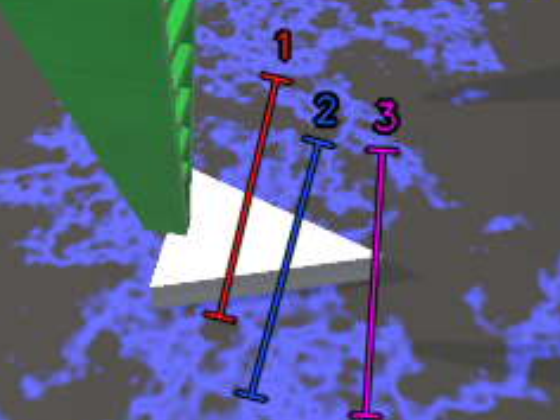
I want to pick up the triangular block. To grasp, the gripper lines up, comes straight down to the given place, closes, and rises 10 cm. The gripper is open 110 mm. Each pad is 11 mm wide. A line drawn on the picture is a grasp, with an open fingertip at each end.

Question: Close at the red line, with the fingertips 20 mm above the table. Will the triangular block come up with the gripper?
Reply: No
